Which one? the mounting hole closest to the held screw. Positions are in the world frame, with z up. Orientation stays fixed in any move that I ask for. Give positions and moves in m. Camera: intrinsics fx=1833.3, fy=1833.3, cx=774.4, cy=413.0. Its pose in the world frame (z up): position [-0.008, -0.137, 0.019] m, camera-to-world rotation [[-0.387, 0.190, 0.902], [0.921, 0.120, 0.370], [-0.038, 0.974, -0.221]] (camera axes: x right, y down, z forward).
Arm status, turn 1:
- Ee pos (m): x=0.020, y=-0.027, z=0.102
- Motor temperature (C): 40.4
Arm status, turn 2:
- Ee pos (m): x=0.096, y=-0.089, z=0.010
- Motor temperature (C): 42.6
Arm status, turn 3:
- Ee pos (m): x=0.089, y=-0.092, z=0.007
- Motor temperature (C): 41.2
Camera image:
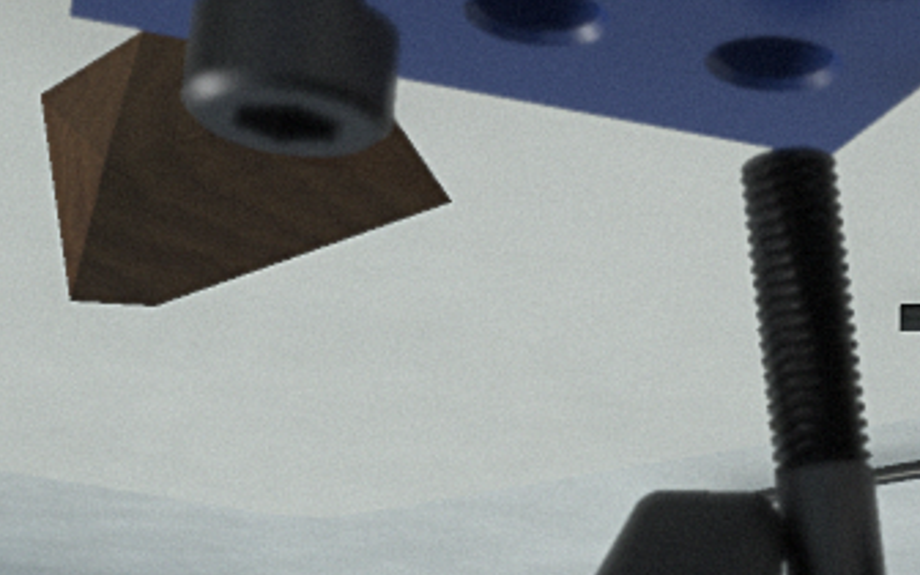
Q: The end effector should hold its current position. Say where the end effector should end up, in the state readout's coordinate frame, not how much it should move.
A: x=0.089, y=-0.092, z=0.007

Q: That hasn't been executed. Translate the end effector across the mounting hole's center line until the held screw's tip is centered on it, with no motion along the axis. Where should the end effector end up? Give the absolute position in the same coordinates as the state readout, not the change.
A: x=0.087, y=-0.094, z=0.007
